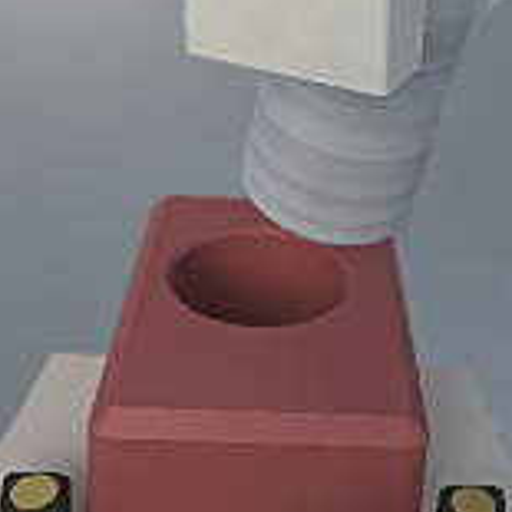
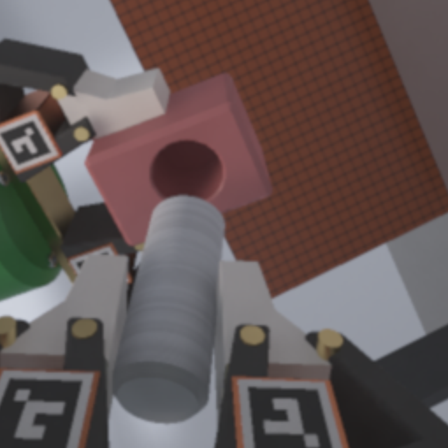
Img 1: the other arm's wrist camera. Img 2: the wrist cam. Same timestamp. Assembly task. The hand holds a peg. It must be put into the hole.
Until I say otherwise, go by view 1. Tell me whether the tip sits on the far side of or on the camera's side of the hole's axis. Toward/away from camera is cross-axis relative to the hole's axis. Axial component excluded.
camera's side
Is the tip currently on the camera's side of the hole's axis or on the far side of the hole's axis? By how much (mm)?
2.3 mm to the camera's side
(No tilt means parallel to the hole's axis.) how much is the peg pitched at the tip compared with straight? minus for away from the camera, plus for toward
-10.7°
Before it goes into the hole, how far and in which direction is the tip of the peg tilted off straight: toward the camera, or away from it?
10.7° away from the camera
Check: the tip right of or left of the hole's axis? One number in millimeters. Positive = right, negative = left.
7.2
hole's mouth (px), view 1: [260, 272]
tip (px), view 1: [324, 198]
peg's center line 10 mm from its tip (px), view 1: [343, 129]
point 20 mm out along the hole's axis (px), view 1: [268, 122]
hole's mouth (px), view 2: [187, 174]
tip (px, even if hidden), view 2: [188, 218]
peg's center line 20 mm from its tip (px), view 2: [178, 277]
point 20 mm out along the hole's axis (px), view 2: [186, 211]
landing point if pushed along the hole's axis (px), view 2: [189, 196]
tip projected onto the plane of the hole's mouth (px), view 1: [318, 285]
